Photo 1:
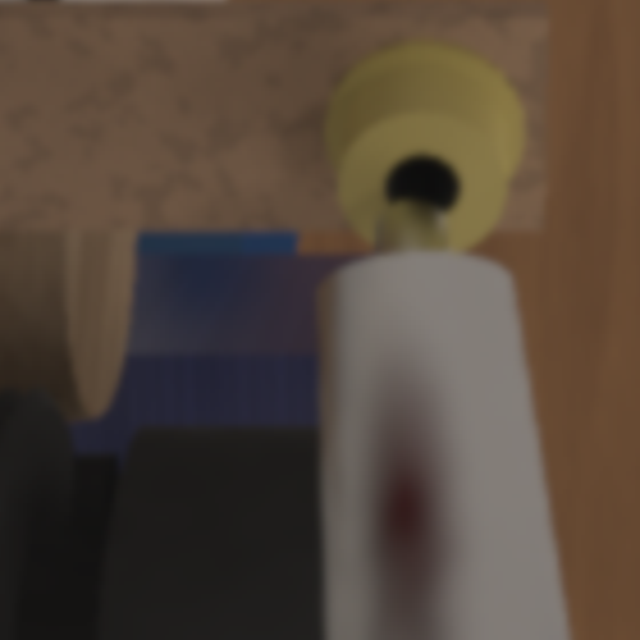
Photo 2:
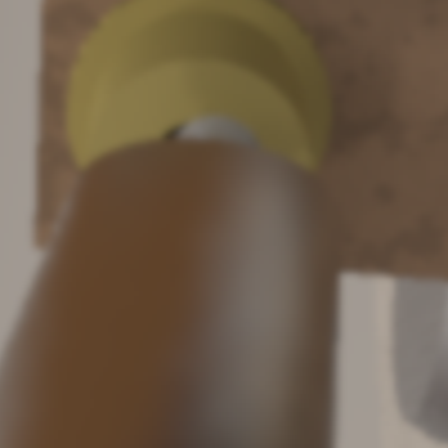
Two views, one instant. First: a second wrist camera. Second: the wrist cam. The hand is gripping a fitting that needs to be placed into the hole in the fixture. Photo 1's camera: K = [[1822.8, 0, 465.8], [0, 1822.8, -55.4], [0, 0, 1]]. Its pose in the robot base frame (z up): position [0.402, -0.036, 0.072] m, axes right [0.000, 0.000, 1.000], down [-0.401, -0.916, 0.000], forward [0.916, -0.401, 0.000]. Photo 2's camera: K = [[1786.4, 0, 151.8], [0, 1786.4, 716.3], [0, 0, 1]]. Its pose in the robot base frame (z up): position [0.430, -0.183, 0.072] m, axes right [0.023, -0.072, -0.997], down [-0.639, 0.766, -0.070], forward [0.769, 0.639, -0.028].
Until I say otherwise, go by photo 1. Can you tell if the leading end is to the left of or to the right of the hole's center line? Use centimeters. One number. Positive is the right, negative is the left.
-0.1
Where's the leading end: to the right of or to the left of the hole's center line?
Left
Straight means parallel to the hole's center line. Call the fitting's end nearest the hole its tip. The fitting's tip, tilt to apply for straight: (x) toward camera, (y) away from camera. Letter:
y
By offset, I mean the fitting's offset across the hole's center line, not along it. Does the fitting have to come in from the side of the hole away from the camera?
Yes
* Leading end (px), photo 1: [410, 227]
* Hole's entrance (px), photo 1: [422, 187]
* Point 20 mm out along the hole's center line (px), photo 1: [417, 305]
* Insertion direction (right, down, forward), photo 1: [0.00, -0.40, 0.92]
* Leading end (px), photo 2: [216, 165]
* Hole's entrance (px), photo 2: [198, 172]
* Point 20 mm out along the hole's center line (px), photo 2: [197, 296]
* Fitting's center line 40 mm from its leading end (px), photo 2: [166, 389]
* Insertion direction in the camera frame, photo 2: [0.02, -0.64, 0.77]
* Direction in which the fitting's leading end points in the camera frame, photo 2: [0.10, -0.55, 0.83]
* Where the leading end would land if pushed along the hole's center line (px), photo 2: [215, 144]
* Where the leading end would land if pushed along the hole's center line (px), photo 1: [411, 206]
